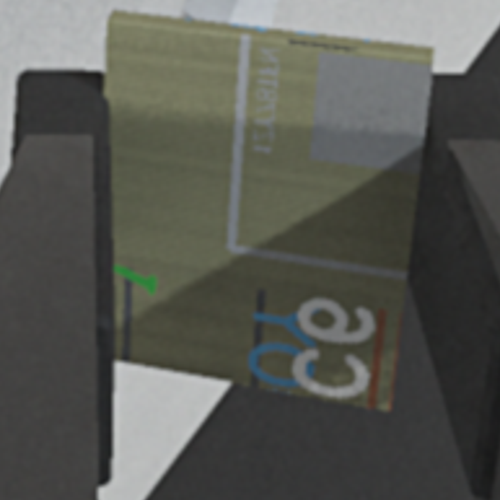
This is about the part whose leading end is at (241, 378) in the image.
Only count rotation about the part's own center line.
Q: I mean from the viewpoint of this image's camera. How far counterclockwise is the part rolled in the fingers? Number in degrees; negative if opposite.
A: -13
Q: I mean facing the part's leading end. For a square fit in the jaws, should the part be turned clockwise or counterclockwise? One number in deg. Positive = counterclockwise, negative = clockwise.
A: -13
